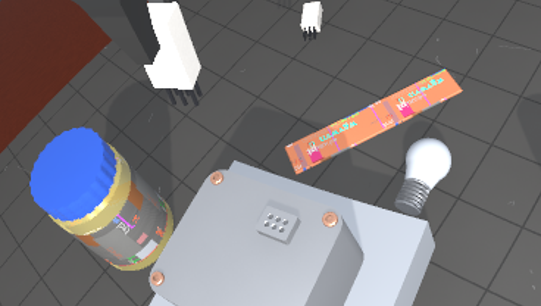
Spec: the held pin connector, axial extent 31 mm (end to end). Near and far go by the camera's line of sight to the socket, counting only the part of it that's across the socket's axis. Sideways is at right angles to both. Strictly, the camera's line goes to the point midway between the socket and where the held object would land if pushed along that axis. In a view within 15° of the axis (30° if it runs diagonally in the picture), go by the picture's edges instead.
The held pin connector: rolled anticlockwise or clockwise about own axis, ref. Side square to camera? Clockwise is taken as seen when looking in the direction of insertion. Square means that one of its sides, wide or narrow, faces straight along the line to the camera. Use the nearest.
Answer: Clockwise
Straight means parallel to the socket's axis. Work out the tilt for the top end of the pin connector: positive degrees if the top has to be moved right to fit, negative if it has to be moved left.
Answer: -8°
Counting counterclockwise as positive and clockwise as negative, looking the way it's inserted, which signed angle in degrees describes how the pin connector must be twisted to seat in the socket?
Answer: -21°
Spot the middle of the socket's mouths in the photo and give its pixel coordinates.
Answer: (275, 223)
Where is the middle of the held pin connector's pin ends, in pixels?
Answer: (187, 99)
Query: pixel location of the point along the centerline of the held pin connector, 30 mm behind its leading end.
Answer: (153, 17)
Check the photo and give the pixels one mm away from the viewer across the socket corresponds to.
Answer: 2.2
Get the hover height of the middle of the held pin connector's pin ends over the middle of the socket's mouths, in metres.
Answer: 0.0769 m
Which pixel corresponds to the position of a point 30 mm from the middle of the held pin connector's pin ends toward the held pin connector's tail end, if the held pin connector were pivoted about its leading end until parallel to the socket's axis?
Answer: (136, 22)
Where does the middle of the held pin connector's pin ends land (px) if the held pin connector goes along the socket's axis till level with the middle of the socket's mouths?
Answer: (278, 221)
